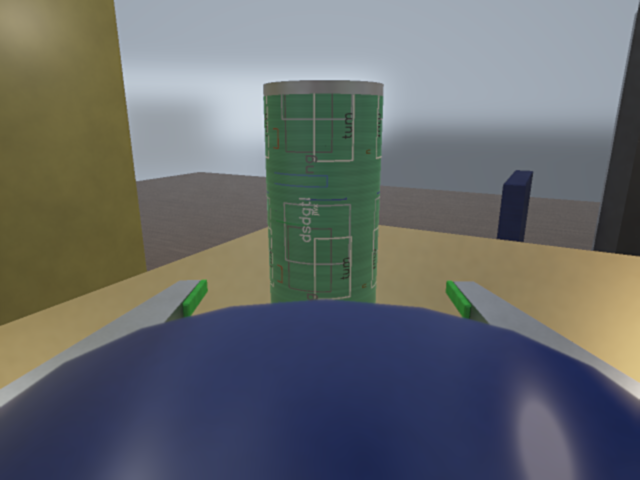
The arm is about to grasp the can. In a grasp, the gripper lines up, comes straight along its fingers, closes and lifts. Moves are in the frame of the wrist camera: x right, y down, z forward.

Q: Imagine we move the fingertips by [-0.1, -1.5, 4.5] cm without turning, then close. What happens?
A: It slips out as the fingers close.

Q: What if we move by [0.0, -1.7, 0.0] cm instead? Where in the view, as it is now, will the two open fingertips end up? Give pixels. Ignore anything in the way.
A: [207, 233] and [445, 233]

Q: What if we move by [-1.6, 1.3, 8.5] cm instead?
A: [220, 292] and [367, 293]

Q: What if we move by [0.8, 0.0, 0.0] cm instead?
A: [232, 285] and [470, 286]

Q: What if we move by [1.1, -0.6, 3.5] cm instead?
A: [258, 261] and [448, 262]
